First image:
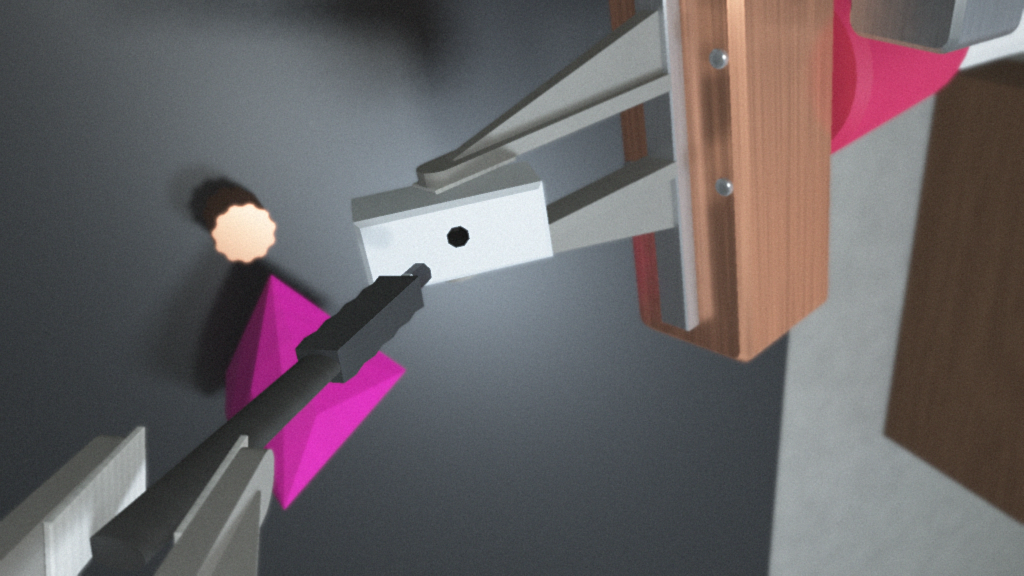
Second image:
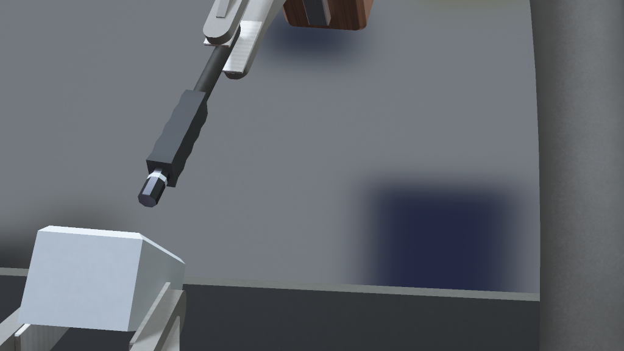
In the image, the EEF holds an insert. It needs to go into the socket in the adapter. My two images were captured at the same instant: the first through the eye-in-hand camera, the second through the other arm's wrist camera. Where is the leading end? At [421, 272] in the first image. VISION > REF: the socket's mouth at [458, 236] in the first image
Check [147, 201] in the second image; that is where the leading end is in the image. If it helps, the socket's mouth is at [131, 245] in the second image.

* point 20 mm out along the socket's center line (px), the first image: [473, 275]
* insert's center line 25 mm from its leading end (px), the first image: [361, 327]
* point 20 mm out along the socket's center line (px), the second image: [147, 152]
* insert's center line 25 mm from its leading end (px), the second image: [181, 132]
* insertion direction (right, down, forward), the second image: [-0.07, 0.96, -0.28]
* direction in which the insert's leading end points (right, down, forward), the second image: [-0.13, 0.69, -0.71]
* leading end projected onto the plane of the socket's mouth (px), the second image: [138, 250]
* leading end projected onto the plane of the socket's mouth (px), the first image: [416, 250]
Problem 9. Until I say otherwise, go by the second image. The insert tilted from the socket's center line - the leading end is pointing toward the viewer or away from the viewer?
toward
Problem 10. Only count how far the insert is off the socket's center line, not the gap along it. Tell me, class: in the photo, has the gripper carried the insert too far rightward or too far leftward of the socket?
It has carried it too far rightward.
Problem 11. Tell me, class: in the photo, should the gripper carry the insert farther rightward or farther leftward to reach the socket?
It should carry it farther leftward.
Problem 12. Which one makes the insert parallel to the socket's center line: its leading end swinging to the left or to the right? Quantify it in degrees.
13 degrees right
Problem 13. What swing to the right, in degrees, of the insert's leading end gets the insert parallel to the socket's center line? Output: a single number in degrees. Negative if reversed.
13
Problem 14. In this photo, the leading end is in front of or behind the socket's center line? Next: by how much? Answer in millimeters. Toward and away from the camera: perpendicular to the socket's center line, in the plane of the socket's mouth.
9.0 mm behind
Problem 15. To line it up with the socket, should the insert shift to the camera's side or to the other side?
the camera's side
